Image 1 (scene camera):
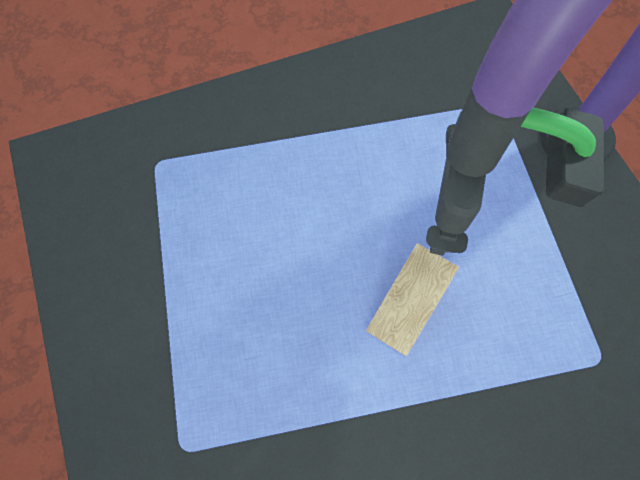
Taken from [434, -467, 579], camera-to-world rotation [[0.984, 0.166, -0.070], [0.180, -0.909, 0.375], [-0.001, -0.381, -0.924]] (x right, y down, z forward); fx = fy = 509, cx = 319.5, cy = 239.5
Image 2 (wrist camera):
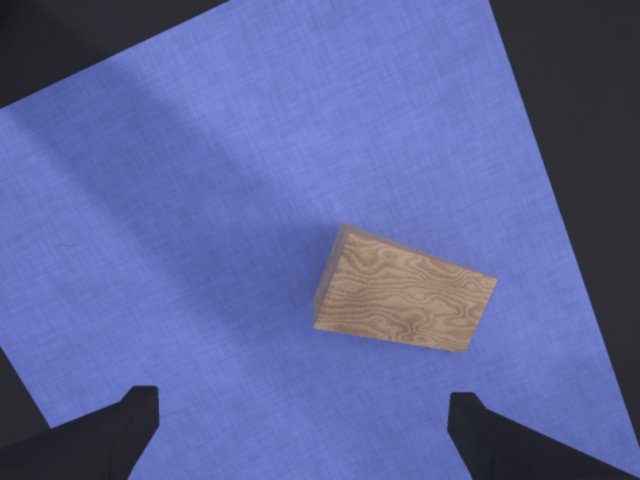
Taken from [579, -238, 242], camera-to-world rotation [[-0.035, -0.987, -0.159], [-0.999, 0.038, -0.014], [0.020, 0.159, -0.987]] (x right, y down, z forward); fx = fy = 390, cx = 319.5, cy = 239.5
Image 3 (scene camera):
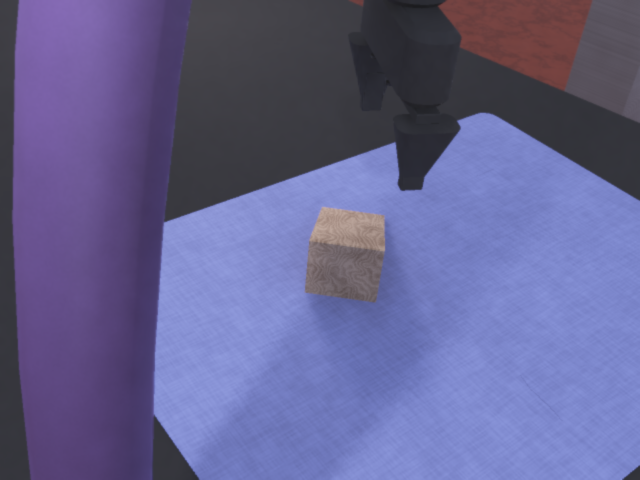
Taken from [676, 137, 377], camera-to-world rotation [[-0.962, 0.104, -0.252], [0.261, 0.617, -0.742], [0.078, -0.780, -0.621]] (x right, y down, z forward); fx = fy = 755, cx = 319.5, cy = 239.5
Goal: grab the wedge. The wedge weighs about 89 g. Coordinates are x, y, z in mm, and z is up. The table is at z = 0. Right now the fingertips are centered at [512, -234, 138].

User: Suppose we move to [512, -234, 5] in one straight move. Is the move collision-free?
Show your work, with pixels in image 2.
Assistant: Path of the gripper's tip: [305, 409] to [308, 285]
Height above the table: 138 mm to 5 mm
After 103 mm, a finger hits the wedge at [386, 292].
Answer: No
